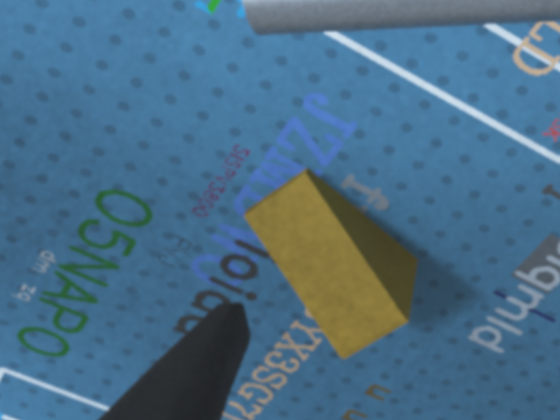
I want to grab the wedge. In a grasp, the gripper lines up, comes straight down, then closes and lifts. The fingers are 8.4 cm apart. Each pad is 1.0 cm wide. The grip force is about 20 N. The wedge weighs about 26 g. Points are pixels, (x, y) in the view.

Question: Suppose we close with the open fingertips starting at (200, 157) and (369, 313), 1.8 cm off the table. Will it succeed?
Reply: No
